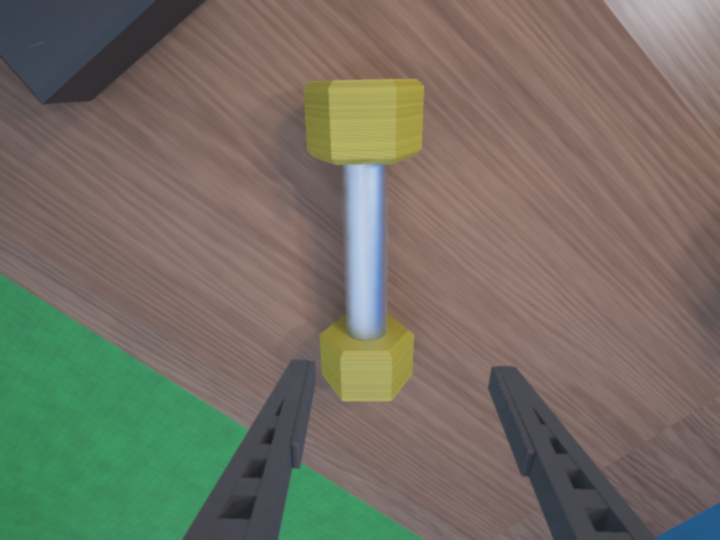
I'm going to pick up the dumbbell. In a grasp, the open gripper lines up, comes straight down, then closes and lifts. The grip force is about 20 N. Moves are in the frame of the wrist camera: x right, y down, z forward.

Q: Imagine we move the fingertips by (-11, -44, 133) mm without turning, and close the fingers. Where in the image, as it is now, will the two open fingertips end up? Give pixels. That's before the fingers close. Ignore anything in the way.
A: (320, 237) and (397, 239)

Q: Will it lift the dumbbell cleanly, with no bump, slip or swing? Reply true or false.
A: true
